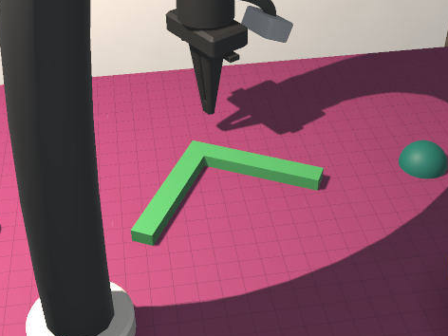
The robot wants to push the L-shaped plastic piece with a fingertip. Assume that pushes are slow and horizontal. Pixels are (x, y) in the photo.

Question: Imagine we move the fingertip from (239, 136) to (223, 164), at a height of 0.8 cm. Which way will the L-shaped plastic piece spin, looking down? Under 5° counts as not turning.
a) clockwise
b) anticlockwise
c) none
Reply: c
